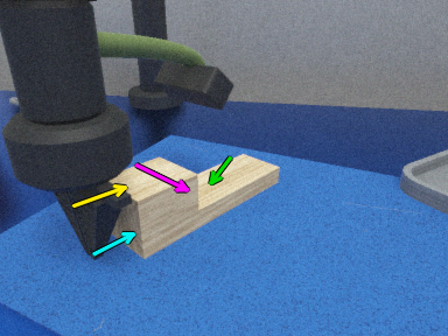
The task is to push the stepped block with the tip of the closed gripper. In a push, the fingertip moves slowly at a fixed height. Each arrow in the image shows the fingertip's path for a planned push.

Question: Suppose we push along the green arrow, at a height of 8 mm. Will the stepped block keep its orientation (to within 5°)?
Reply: No
